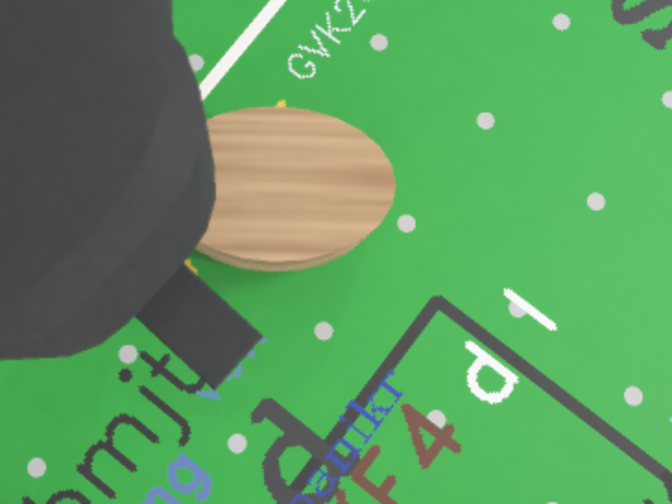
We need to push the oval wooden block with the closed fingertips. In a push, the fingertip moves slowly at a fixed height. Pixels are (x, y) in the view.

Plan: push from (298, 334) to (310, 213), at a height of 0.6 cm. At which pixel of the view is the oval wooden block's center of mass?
(273, 193)

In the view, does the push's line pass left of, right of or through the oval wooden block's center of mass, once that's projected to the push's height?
Right of it

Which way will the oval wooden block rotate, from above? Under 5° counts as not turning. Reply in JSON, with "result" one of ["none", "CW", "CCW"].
{"result": "CCW"}
